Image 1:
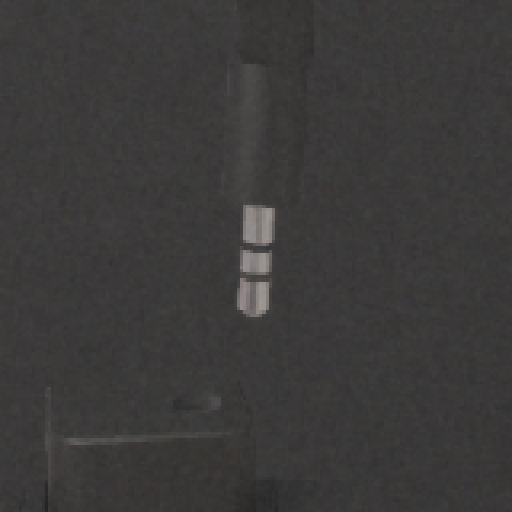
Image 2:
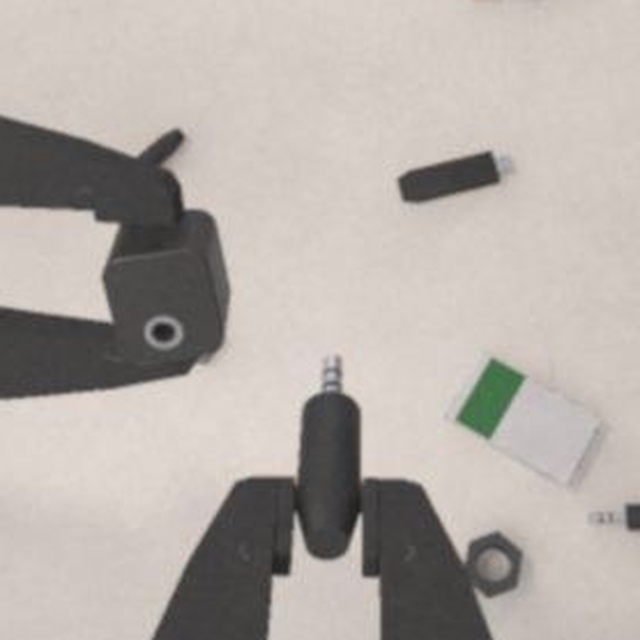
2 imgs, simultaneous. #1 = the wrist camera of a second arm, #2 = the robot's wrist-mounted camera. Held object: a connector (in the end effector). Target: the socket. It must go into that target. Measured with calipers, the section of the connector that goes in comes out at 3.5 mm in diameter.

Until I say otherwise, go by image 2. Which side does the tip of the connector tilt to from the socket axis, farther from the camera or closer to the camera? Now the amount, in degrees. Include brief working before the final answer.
If it were straight, the connector would be seen about 32° from end-on
It's seen about 36° from end-on
Its tail end leans 36 - 32 = 4° farther from the camera, so its tip points closer to the camera
=> 4 degrees closer

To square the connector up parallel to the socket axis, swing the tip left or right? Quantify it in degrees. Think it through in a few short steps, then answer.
Tip at [332, 361]
30 mm back along its center line: [329, 485]
If it were straight, that would be at [335, 472]
The difference has a component of 4.3 px left
At about 6.92 px/mm, that's 4.3 / 6.92 = 0.6 mm
Its tail end leans asin(0.6 / 30) = 1° that way, so its tip points right
=> 1 degree left
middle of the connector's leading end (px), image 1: [252, 311]
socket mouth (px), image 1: [190, 403]
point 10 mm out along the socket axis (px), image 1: [189, 306]
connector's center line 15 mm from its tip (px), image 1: [261, 186]
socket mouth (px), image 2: [163, 332]
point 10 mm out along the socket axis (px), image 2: [156, 365]
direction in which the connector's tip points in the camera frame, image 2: [-0.03, -0.45, 0.89]
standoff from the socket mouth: 0.3 mm
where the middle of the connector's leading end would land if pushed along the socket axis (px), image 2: [332, 360]
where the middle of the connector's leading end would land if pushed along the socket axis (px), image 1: [252, 314]
